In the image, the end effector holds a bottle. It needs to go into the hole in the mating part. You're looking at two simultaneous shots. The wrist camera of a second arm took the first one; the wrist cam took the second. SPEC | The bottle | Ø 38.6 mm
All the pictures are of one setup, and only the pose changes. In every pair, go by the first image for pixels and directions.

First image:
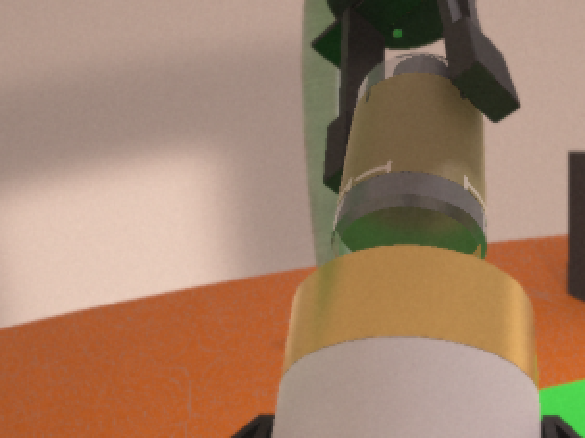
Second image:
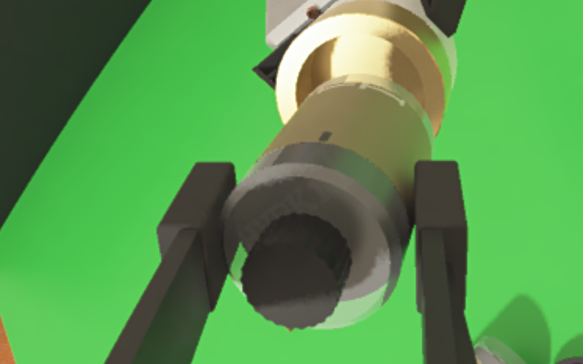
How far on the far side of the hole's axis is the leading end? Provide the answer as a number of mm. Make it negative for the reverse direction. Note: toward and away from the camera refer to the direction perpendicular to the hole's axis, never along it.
7
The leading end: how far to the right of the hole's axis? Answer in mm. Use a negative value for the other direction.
-2
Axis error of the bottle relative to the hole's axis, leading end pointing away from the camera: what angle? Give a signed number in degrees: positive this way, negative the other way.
0
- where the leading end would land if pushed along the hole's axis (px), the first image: (402, 337)

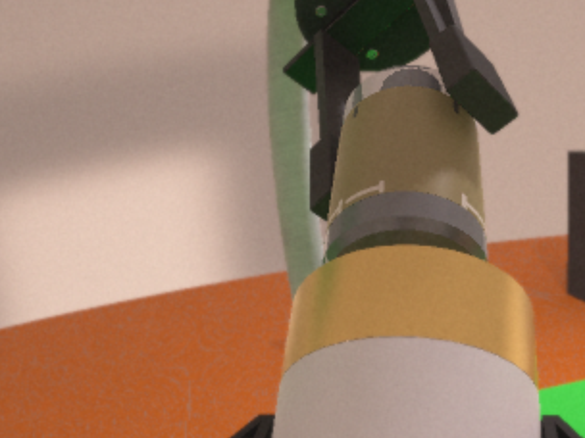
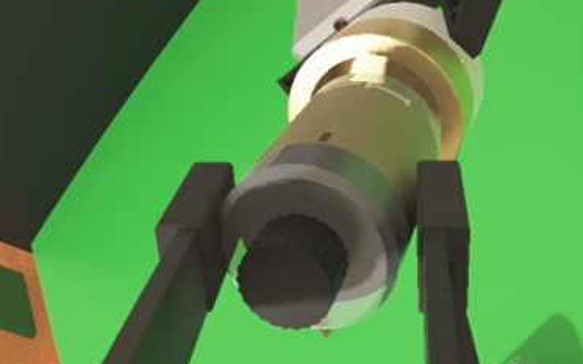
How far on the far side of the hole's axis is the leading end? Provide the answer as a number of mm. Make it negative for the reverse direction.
2
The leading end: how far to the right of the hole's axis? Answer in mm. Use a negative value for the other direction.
-2
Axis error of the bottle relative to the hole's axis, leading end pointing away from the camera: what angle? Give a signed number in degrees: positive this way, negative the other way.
-2
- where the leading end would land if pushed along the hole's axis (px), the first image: (402, 325)
